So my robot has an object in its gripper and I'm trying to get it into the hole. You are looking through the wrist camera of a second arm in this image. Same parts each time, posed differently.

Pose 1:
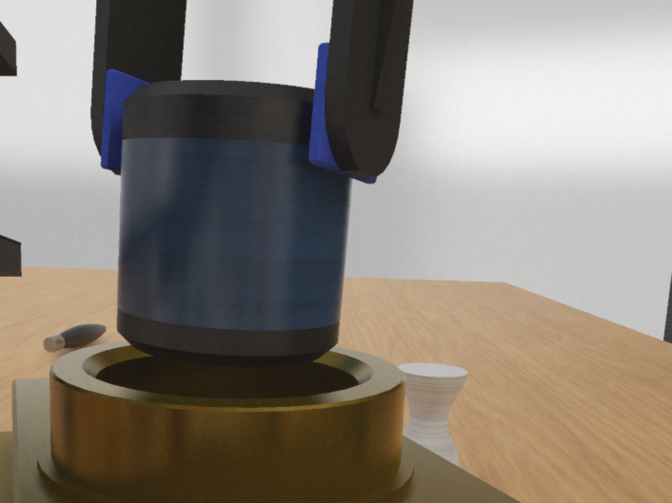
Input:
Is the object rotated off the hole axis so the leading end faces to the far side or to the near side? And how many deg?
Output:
Far side, 1 deg
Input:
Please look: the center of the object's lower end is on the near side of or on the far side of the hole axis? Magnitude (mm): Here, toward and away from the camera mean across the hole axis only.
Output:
Near side, 2.6 mm
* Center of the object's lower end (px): (226, 344)
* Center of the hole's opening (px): (227, 363)

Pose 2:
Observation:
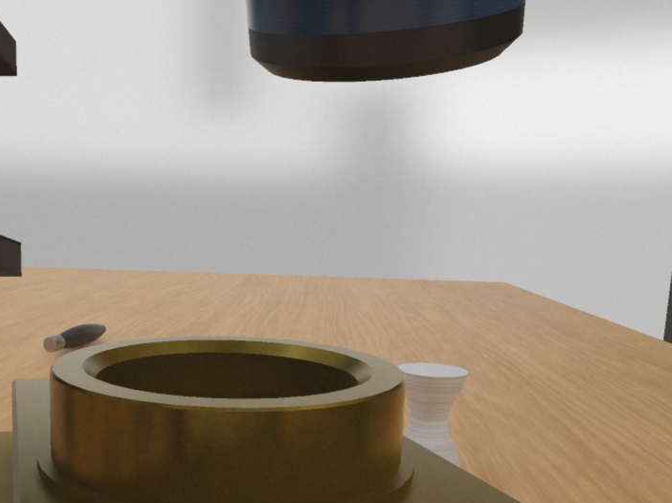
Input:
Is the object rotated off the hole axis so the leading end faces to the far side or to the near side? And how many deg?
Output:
Far side, 21 deg
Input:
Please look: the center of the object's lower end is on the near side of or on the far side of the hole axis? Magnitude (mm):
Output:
Near side, 11.8 mm
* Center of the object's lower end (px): (381, 56)
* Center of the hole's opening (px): (227, 363)

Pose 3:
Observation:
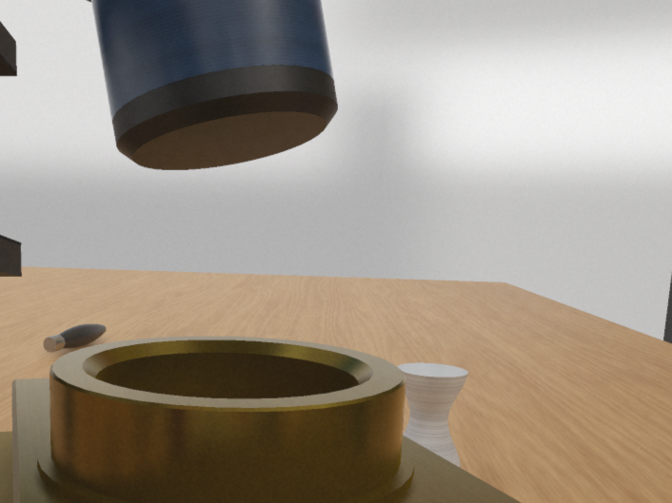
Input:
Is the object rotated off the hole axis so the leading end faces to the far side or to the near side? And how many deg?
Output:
Near side, 8 deg
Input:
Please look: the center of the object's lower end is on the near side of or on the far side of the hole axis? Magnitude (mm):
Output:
Far side, 0.8 mm
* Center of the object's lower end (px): (229, 144)
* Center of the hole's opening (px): (227, 363)

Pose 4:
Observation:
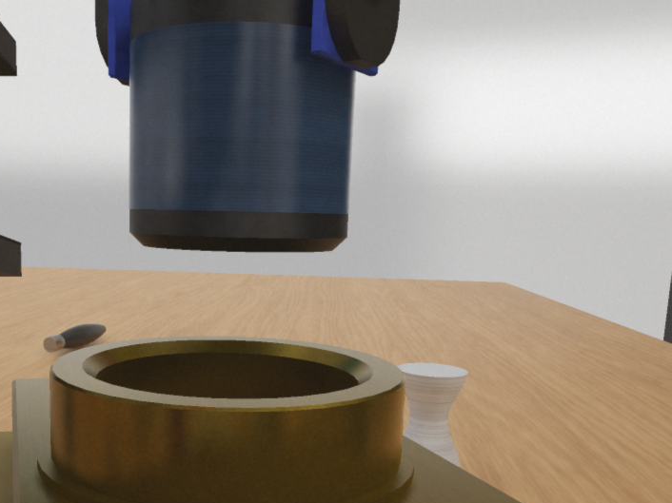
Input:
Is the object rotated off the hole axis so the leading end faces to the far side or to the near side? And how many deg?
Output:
0 deg
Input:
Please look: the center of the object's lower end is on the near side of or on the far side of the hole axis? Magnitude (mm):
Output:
Far side, 1.9 mm
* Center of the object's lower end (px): (237, 247)
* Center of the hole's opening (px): (227, 363)
